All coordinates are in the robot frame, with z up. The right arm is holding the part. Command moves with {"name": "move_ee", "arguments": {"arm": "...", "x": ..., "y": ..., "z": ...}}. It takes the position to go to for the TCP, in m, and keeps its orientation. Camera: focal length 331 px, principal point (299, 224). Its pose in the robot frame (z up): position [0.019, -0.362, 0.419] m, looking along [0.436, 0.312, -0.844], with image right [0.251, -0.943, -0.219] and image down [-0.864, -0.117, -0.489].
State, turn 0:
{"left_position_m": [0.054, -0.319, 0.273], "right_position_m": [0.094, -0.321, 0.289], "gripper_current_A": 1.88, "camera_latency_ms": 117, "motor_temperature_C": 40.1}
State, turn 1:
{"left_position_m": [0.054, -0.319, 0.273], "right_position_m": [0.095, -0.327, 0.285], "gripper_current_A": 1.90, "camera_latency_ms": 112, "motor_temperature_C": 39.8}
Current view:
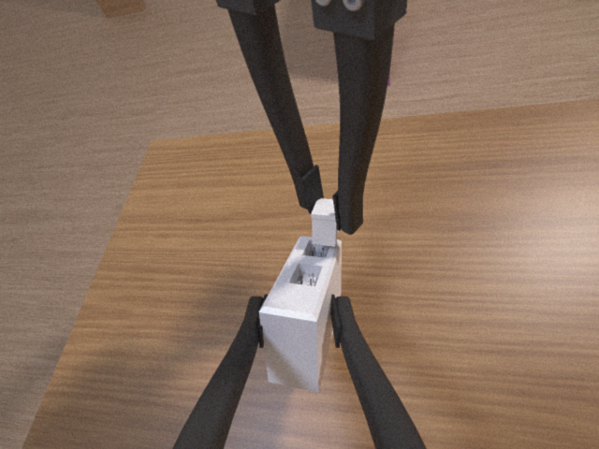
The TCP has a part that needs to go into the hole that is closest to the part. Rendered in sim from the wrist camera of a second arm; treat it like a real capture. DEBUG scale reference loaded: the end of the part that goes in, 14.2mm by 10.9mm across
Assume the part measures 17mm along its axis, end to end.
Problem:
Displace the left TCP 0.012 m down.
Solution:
{"name": "move_ee", "arguments": {"arm": "left", "x": 0.054, "y": -0.319, "z": 0.261}}
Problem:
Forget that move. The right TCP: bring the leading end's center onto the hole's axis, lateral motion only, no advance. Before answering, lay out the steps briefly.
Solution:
Now at [0.095, -0.327, 0.285]
Move by [-0.004, 0.003, 0.003]
x: 0.095 - 0.004 = 0.091
y: -0.327 + 0.003 = -0.324
z: 0.285 + 0.003 = 0.288
Answer: {"name": "move_ee", "arguments": {"arm": "right", "x": 0.091, "y": -0.324, "z": 0.288}}
